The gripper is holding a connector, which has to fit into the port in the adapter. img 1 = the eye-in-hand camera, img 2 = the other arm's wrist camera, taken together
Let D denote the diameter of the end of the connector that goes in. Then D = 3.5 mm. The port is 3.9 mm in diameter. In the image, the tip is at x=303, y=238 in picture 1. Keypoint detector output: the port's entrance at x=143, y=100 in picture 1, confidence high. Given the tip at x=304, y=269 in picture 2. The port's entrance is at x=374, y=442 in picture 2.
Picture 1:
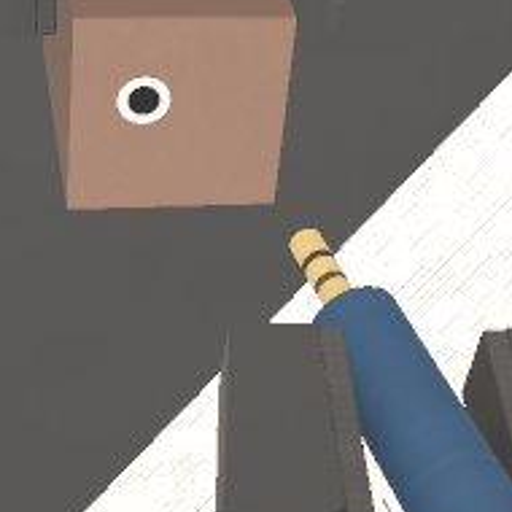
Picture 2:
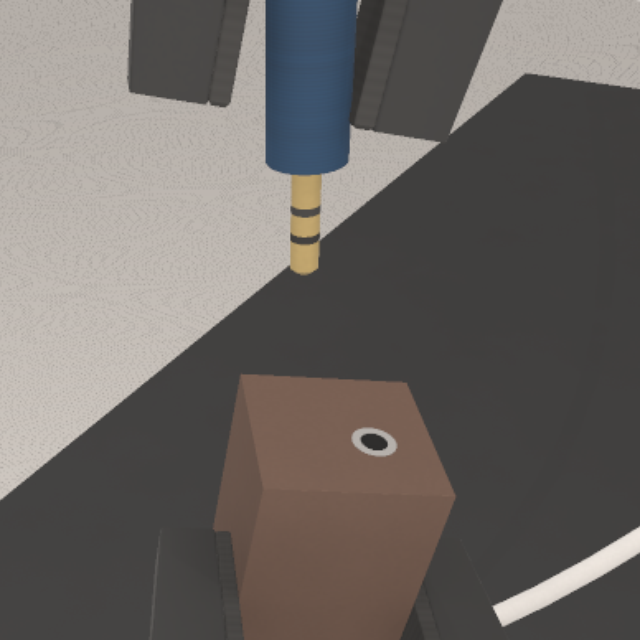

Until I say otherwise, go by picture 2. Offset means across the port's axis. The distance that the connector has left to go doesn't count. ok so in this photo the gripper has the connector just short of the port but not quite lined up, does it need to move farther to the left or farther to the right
farther to the right
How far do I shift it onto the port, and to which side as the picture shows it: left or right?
14 mm to the right
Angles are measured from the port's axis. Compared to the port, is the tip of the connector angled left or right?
Right.
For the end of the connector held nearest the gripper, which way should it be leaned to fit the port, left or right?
right
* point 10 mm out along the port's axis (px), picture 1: x=155, y=146
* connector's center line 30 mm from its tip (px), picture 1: x=420, y=435
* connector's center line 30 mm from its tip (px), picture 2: x=310, y=11
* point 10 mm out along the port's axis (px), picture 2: x=391, y=383
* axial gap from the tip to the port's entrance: 24 mm
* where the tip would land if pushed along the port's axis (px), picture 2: x=271, y=424
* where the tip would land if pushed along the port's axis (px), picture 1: x=260, y=119
